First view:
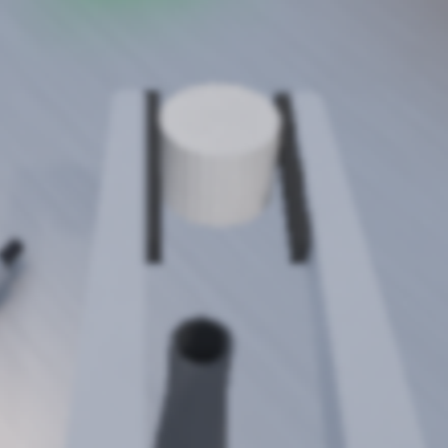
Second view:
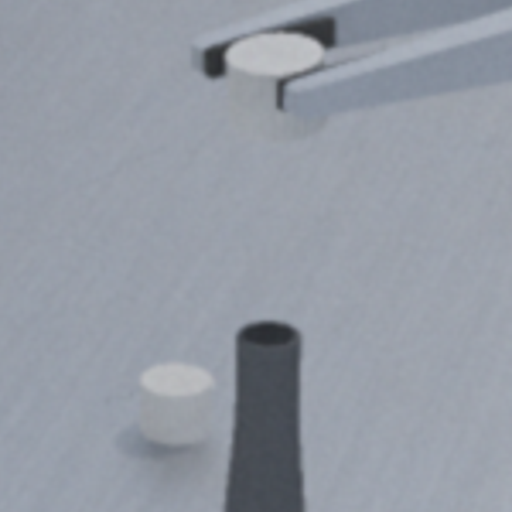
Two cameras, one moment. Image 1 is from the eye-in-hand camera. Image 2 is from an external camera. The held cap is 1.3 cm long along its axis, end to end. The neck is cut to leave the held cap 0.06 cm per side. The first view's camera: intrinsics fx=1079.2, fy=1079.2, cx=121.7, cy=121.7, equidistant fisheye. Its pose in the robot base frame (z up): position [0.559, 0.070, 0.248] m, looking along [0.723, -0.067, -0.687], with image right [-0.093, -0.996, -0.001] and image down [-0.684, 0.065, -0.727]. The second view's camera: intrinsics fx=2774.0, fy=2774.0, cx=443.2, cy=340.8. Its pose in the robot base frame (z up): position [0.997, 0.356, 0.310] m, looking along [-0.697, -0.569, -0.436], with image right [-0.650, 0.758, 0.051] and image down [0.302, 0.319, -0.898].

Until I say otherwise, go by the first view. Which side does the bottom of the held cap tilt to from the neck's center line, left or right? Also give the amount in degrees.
Right, 2 deg

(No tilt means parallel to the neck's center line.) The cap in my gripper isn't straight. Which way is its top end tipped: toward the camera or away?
Away from the camera.

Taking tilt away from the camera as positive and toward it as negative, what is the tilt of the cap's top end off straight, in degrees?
+6°
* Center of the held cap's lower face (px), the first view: [217, 188]
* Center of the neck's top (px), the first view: [201, 341]
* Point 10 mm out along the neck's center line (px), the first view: [204, 308]
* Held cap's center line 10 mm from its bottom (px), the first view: [219, 135]
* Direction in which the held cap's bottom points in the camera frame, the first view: [0.02, 0.80, 0.60]
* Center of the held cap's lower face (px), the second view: [278, 121]
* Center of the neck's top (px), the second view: [269, 334]
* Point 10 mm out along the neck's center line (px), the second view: [270, 284]
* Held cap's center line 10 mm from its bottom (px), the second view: [276, 69]
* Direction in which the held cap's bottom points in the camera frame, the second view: [0.01, 0.86, 0.52]
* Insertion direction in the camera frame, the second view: [-0.05, 0.90, 0.44]
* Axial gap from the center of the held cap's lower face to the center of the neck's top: 41 mm
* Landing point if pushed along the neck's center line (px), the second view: [273, 333]
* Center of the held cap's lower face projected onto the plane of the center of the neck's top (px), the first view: [201, 346]
